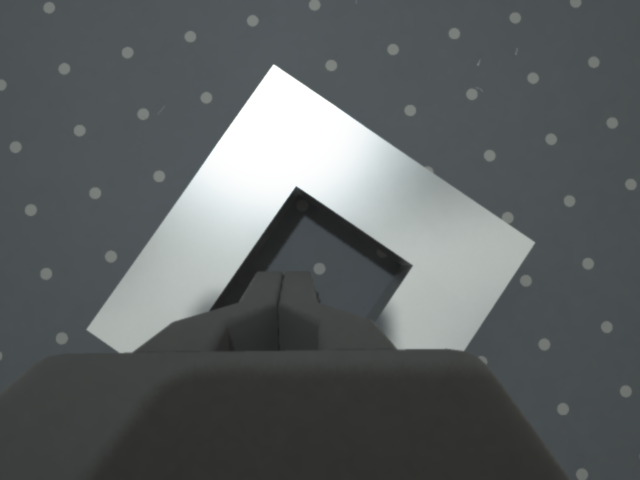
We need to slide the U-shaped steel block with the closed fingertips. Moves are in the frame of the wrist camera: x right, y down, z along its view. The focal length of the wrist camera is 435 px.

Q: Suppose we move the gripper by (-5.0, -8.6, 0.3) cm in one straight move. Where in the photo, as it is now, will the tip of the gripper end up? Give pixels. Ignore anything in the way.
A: (136, 49)

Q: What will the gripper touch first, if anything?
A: The U-shaped steel block
